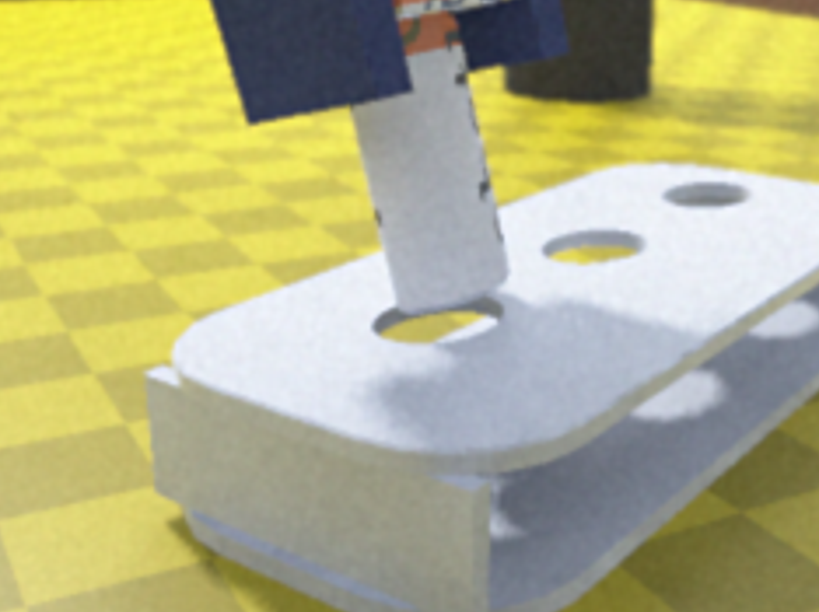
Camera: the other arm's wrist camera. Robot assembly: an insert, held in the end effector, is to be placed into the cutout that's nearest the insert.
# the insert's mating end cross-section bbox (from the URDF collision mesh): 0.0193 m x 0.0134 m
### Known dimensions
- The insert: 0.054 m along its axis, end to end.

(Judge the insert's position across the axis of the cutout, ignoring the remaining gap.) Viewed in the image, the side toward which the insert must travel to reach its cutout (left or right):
Left
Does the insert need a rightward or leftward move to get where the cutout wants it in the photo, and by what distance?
Leftward, 2 mm
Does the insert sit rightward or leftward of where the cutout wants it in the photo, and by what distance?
Rightward, 2 mm
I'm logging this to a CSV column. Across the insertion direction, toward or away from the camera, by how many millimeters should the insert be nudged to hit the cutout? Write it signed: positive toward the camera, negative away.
4
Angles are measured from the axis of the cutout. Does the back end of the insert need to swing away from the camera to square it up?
No
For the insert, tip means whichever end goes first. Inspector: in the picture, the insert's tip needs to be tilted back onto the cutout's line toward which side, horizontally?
Left
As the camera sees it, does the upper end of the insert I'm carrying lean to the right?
No
